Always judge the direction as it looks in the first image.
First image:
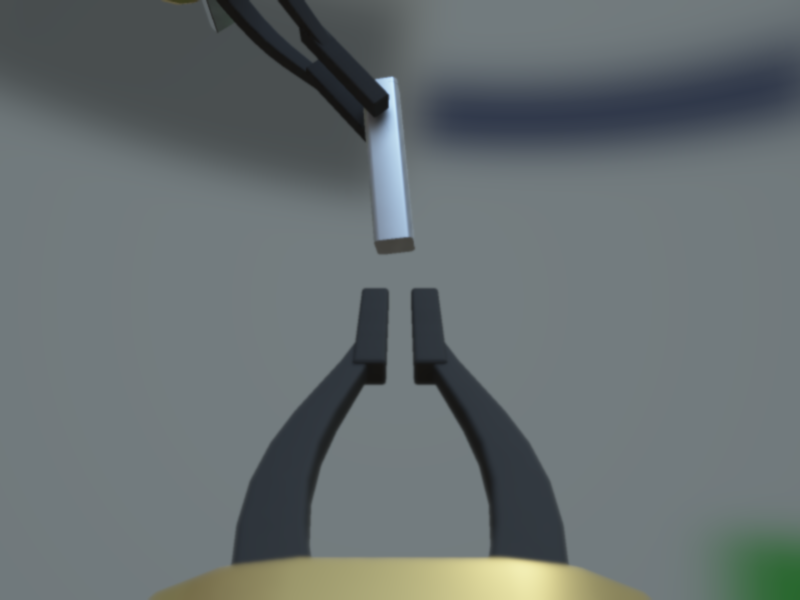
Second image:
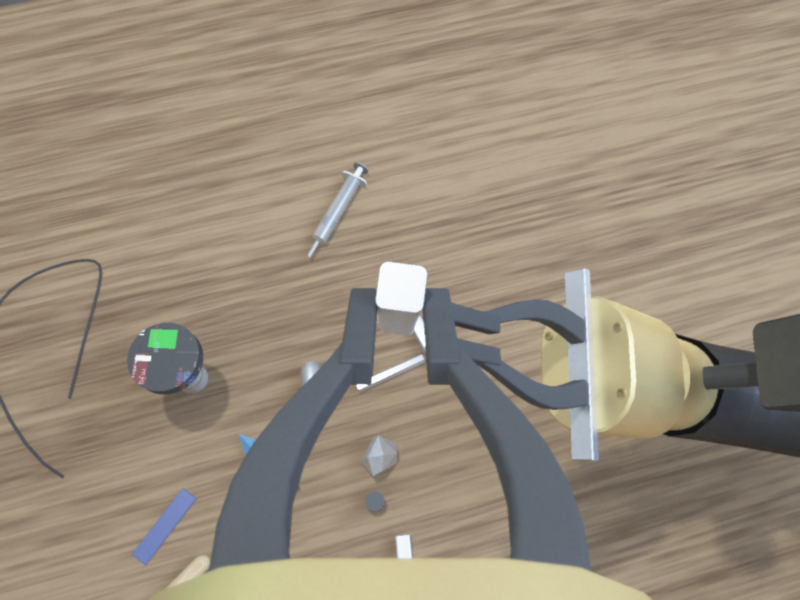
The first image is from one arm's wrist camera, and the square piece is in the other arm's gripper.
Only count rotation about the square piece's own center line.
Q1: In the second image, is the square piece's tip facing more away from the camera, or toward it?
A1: away
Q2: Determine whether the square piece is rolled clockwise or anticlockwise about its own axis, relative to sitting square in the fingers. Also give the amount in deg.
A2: 7° anticlockwise
